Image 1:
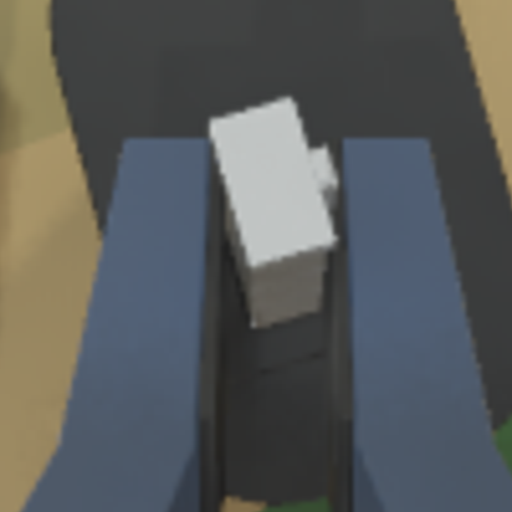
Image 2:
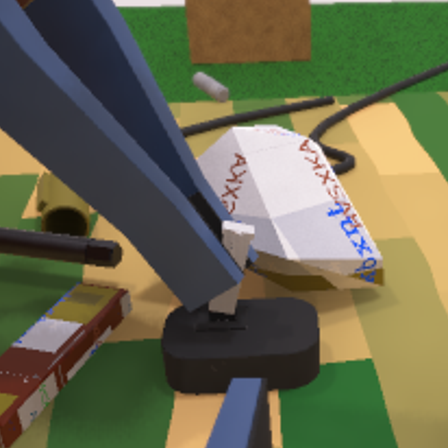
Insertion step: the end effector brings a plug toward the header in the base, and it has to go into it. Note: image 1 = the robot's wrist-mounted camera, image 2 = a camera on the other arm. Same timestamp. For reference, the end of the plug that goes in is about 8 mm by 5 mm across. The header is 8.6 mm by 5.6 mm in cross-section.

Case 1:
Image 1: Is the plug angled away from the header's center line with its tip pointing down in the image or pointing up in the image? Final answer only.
down
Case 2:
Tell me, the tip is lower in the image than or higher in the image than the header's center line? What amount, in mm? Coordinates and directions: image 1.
0.0 mm
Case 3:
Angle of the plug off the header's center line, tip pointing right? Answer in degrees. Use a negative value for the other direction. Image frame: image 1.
5.4
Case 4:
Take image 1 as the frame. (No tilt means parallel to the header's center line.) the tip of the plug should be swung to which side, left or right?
left
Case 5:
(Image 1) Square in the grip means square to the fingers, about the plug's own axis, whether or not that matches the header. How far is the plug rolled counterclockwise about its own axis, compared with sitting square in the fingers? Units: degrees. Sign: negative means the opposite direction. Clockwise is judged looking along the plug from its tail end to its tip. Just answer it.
16.4
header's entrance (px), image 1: (268, 265)
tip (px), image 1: (272, 268)
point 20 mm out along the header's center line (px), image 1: (296, 282)
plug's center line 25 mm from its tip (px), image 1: (271, 195)
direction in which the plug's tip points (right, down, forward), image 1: [0.00, 0.37, 0.93]
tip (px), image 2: (221, 308)
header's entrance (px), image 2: (222, 316)
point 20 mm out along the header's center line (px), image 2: (216, 261)
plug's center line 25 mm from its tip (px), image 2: (236, 239)
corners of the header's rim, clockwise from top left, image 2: (208, 312), (236, 310), (235, 320), (207, 322)
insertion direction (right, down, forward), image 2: [-0.02, 0.86, 0.52]
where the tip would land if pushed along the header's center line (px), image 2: (222, 316)
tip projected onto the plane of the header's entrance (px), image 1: (268, 265)
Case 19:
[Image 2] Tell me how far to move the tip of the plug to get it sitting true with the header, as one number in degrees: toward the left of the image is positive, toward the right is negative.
-14.8°
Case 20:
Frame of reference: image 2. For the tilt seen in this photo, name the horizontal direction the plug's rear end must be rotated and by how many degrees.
Left, 14.8°
